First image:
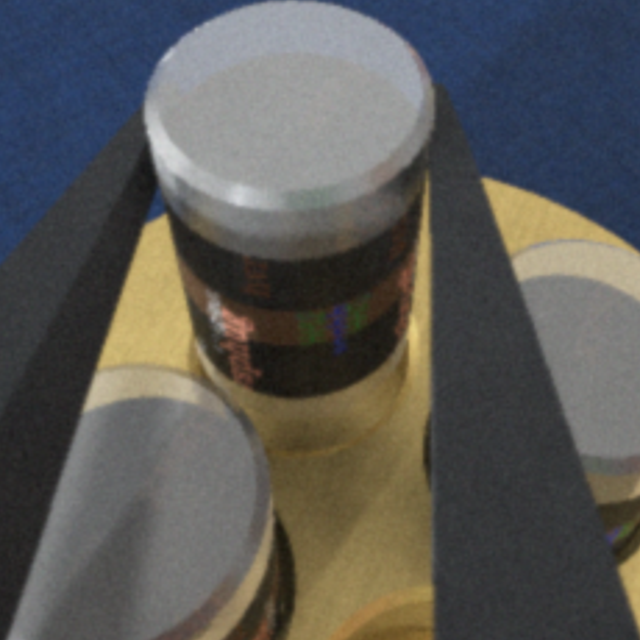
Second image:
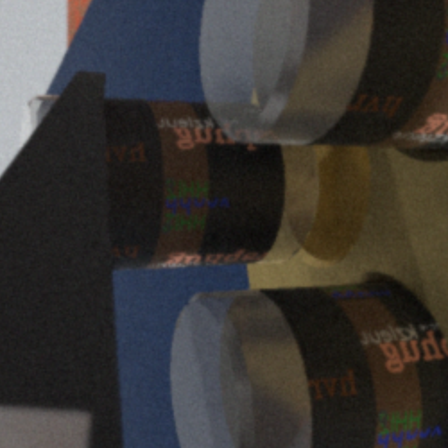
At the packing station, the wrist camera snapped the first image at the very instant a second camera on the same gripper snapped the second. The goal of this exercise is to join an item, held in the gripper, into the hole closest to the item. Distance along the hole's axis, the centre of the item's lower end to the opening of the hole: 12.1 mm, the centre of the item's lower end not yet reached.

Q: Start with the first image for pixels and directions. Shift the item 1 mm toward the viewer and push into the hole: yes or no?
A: No. That move goes the wrong way. Shift the item 1 mm away from the viewer. Then slide it straight in.
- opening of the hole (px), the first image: (305, 345)
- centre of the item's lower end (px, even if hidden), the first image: (303, 321)
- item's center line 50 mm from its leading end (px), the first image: (295, 170)
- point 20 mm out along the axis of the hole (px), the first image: (304, 296)
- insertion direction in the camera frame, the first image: [-0.08, 0.67, 0.74]
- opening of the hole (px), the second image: (315, 180)
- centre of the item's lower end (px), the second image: (279, 183)
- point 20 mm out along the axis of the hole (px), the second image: (253, 180)
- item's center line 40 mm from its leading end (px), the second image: (143, 183)
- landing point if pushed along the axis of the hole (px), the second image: (317, 183)
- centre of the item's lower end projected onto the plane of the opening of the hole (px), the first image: (304, 350)
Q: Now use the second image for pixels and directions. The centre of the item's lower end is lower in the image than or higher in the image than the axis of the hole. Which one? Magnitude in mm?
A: lower, 1 mm
